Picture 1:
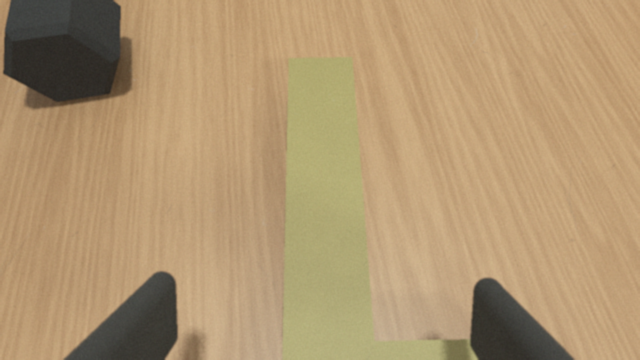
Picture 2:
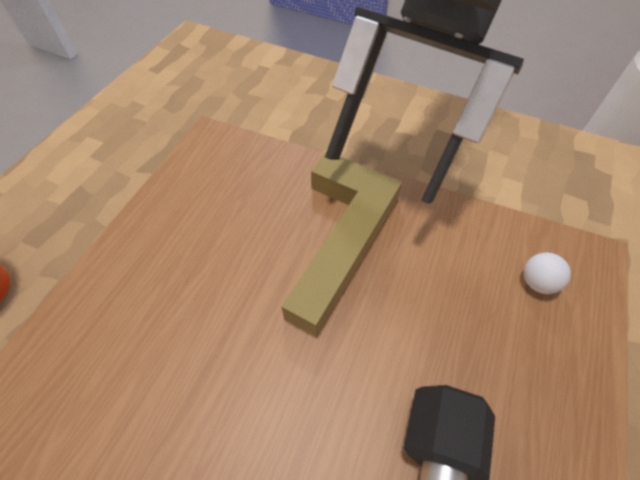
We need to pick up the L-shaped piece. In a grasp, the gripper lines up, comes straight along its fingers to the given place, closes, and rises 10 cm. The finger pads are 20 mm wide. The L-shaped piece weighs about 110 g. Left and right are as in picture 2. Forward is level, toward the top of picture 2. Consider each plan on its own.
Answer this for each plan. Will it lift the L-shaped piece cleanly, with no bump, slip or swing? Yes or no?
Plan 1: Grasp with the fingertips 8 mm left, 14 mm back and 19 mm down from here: No
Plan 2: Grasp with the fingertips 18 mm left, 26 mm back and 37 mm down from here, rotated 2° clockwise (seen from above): Yes
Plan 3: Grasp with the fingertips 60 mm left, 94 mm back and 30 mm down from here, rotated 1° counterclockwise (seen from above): Yes
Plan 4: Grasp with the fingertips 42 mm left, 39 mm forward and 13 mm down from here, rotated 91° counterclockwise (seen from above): No
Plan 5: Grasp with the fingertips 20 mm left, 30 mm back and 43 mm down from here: No
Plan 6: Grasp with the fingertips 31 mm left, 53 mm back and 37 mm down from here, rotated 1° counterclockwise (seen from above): Yes
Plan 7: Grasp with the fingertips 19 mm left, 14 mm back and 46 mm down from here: No
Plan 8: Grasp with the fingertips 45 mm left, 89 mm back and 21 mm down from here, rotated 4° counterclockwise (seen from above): Yes
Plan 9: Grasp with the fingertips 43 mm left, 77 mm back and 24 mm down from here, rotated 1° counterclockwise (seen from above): Yes
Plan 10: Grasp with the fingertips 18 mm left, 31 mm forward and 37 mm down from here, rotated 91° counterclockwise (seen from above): Yes
